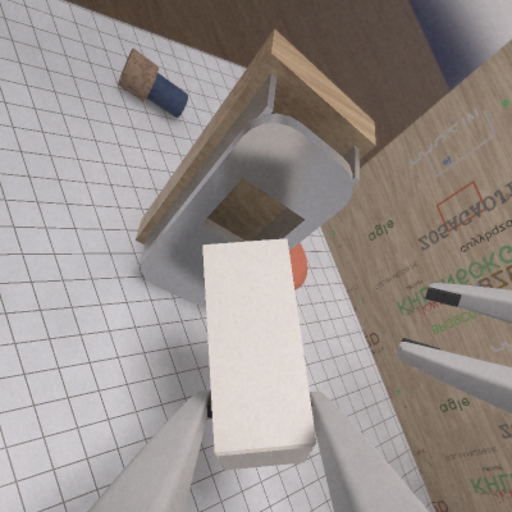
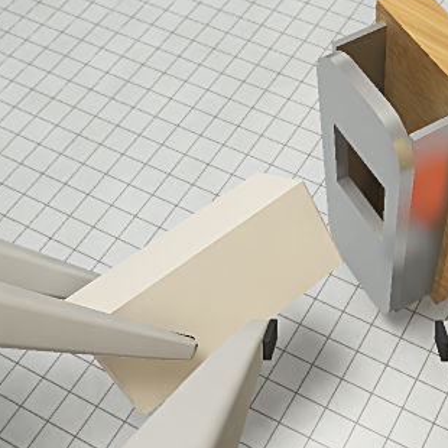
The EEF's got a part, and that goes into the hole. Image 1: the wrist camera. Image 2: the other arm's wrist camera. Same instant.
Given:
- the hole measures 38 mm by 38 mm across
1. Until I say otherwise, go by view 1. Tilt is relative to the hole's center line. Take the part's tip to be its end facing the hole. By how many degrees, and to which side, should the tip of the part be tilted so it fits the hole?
11° to the right

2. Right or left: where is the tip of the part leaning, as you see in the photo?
left

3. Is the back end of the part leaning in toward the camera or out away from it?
away
